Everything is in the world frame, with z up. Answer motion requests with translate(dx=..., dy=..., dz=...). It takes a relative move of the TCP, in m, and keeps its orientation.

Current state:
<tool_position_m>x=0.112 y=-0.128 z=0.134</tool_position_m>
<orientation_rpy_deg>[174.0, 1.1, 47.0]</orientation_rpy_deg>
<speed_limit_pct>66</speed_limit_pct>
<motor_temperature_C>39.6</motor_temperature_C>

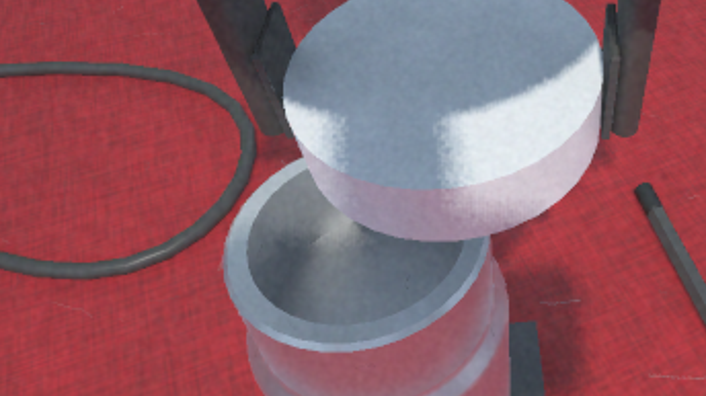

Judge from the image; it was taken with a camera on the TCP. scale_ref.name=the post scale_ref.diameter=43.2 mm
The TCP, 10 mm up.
translate(dx=0.000, dy=0.000, dz=0.010)
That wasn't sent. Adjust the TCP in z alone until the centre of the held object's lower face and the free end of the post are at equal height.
translate(dx=0.000, dy=0.000, dz=-0.012)
